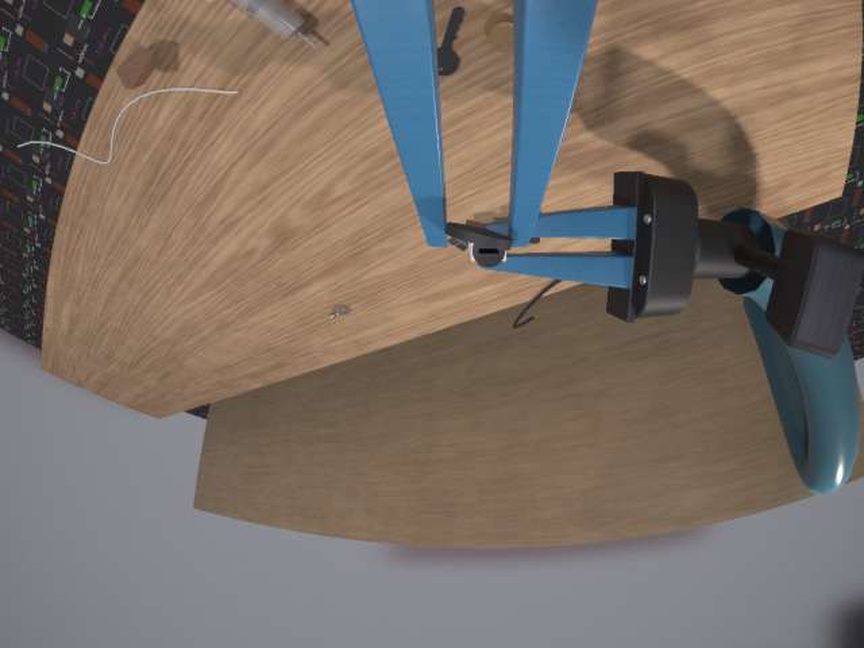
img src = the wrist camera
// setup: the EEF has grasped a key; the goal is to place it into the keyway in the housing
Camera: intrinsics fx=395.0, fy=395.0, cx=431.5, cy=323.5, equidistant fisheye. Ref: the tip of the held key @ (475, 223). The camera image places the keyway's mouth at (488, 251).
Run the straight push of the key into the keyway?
No. Turn the key 14° anticlockwise, as seen from its tail end. Move the key 0.0059 m to the right and 0.0120 m toward the bottom of the picture. Then slide it straight in.

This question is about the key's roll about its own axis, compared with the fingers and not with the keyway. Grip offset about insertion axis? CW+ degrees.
+14°
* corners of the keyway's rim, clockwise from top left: (478, 248), (499, 248), (499, 253), (478, 253)
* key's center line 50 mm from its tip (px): (479, 237)
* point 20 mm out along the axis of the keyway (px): (492, 257)

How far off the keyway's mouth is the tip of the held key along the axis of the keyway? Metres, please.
Unclear from nearly end-on: roughly 0.0000 to 0.0140 m. A look from the side would settle it.
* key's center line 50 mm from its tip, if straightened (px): (483, 232)
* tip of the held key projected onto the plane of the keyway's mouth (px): (475, 223)
